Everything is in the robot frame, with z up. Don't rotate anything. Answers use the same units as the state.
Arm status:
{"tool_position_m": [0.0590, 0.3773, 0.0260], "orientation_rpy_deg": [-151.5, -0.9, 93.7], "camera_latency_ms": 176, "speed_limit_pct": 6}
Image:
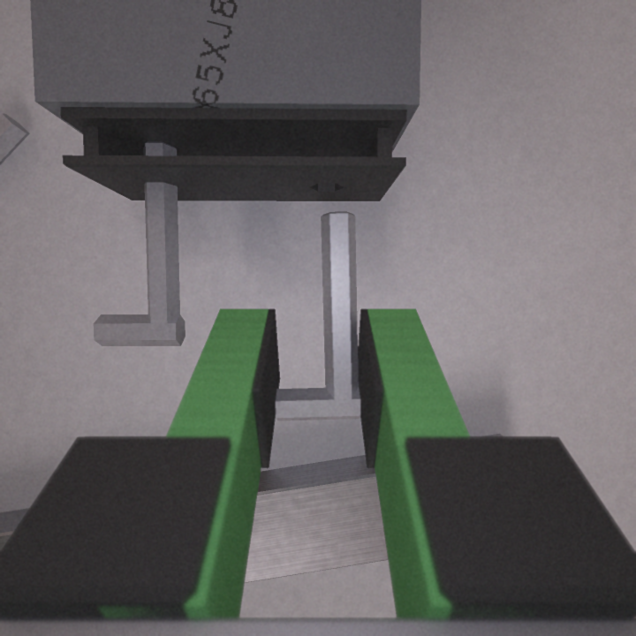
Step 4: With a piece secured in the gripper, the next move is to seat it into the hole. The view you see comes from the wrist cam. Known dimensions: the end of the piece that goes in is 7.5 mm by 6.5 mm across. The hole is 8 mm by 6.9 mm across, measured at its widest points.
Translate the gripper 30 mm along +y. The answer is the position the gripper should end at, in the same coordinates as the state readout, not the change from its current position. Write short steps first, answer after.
Now at [0.0590, 0.3773, 0.0260]
Move by [0.0000, 0.0300, 0.0000]
x: 0.0590 + 0.0000 = 0.0590
y: 0.3773 + 0.0300 = 0.4073
z: 0.0260 + 0.0000 = 0.0260
Answer: [0.0590, 0.4073, 0.0260]
